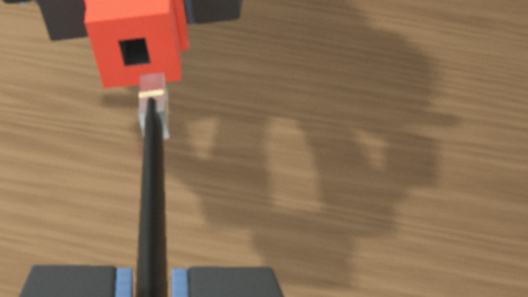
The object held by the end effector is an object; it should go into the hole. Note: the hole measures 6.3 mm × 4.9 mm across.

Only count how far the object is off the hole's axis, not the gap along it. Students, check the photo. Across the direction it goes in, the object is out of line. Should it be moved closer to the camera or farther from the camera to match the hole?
Farther
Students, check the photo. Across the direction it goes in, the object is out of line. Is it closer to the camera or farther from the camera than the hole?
Closer
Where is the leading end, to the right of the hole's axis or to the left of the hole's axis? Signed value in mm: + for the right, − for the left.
+4
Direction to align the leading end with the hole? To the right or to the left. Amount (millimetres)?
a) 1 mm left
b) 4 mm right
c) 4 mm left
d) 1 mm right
c
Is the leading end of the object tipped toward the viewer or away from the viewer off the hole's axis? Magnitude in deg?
away, 9.9°
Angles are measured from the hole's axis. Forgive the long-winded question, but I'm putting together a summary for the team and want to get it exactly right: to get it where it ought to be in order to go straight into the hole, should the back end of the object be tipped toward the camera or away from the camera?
Away
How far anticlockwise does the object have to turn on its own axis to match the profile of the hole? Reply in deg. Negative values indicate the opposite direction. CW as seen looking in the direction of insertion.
-0.4
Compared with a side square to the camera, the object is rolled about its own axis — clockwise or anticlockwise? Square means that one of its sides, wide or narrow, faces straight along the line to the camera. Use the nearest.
anticlockwise
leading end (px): [154, 86]
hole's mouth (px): [134, 52]
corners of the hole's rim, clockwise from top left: [118, 41], [144, 38], [150, 63], [124, 66]
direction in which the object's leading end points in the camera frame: [0.00, -0.50, 0.87]
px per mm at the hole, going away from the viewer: 4.0
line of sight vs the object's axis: 34.1°
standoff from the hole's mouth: 10 mm
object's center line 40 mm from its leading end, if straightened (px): [151, 294]
